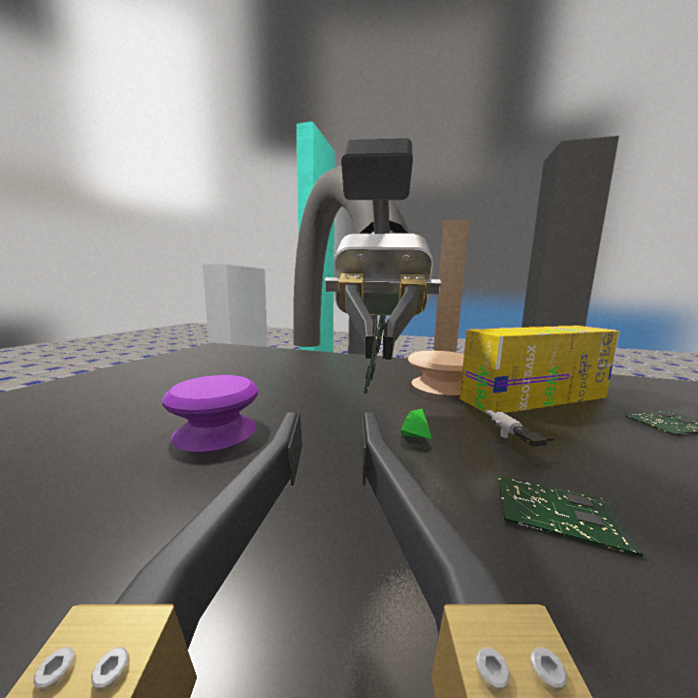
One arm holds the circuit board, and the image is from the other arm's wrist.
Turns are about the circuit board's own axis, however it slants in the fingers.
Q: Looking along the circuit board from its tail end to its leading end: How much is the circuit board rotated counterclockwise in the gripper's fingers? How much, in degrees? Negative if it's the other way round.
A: 10

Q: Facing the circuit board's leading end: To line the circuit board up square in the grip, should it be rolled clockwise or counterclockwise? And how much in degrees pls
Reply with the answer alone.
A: 10 degrees counterclockwise

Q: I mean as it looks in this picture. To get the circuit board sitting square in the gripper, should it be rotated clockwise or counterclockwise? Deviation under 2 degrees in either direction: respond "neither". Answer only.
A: counterclockwise
